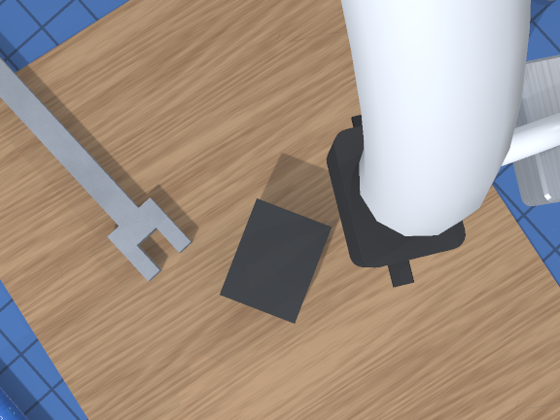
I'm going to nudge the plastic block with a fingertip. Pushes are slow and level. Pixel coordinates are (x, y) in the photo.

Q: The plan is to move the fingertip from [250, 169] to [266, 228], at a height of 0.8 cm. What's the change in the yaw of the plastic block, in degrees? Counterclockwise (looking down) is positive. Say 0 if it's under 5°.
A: 0
